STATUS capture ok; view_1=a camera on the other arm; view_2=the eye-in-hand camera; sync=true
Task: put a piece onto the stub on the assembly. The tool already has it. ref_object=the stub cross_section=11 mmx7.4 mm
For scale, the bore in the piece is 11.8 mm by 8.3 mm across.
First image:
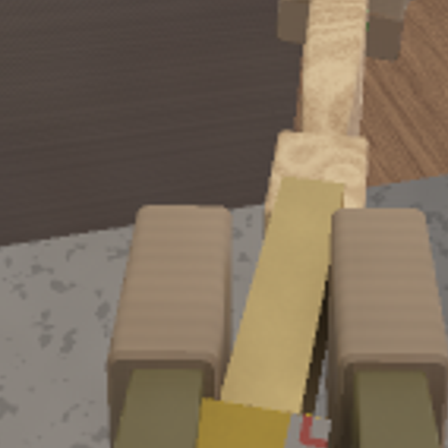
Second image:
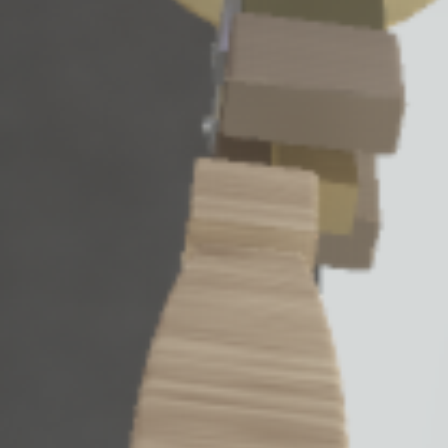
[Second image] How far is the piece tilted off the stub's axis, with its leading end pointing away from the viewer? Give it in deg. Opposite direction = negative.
-4.1
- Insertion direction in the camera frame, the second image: [0.02, -0.30, 0.95]
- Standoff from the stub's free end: 1.4 mm
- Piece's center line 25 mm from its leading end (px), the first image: (326, 141)
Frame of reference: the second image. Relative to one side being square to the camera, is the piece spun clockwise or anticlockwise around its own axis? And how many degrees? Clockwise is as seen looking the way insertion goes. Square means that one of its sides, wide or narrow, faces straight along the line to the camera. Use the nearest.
4.1° clockwise
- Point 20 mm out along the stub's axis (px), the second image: (318, 278)
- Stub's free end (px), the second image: (314, 206)
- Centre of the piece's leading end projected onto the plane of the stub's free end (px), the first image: (309, 275)
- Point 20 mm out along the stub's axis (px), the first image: (335, 119)
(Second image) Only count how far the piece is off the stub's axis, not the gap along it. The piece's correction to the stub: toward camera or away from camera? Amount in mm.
Away from camera, 1.1 mm.
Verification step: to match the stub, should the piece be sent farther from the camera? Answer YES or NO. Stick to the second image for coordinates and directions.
YES
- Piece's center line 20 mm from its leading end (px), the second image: (246, 287)
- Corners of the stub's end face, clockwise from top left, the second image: (277, 175), (359, 186), (350, 235), (269, 225)
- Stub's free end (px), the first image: (312, 218)
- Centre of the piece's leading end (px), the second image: (251, 203)
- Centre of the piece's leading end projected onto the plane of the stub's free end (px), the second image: (251, 199)
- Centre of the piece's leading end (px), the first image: (311, 267)
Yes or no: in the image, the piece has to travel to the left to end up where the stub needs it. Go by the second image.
No
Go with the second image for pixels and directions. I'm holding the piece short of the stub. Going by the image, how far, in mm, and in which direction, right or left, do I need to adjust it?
8.4 mm, right
